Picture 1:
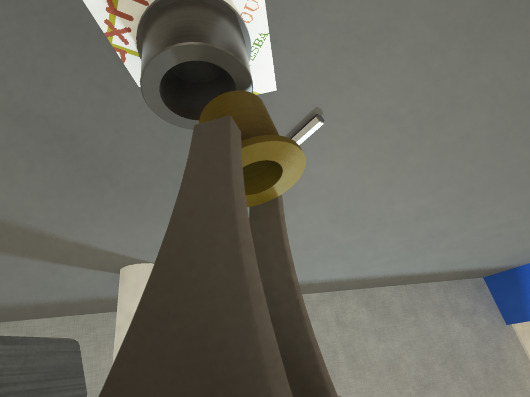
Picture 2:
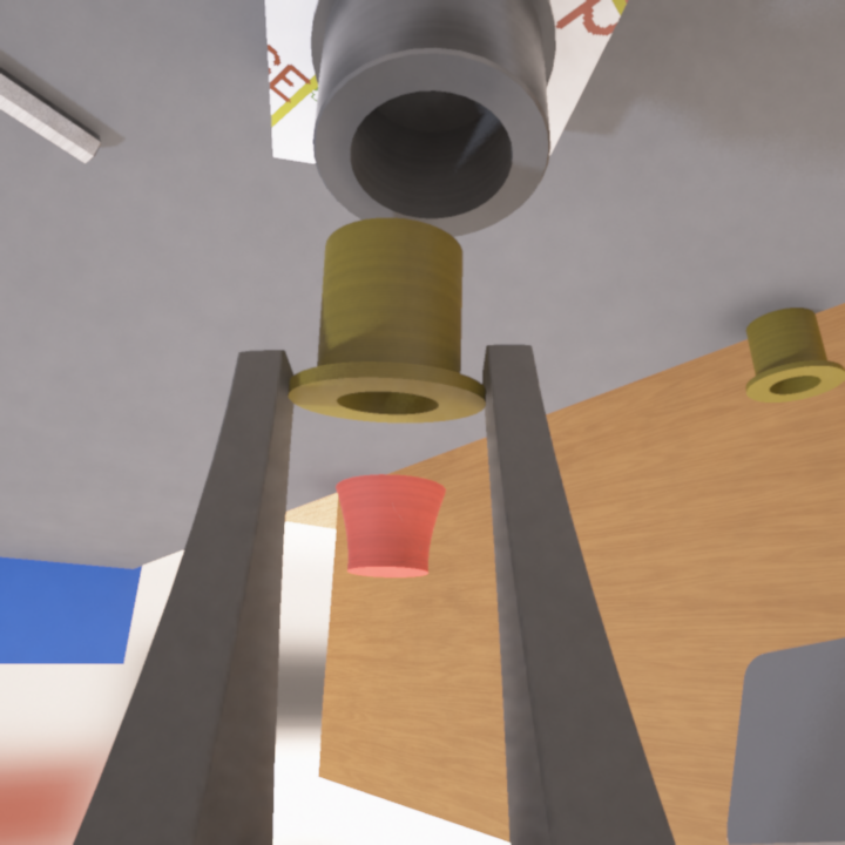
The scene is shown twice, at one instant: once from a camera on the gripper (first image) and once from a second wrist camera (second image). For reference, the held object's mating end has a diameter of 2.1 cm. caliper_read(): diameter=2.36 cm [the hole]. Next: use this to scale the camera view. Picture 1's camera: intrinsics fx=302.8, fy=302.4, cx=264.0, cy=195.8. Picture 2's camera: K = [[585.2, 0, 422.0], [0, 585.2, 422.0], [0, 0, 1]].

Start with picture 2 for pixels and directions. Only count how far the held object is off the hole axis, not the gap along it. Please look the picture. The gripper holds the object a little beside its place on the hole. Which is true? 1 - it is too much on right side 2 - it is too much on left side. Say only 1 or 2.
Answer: 2
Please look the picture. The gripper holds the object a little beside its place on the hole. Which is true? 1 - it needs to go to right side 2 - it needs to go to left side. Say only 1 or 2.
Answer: 1
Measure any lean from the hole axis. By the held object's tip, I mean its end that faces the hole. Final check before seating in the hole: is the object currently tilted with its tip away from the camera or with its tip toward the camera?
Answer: It is tilted with its tip 10° toward the camera.
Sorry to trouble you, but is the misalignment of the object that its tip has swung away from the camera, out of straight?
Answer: No
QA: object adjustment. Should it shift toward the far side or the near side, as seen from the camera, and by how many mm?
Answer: Near side, 8.4 mm
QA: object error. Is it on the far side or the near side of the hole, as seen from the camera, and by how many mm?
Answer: Far side, 8.4 mm
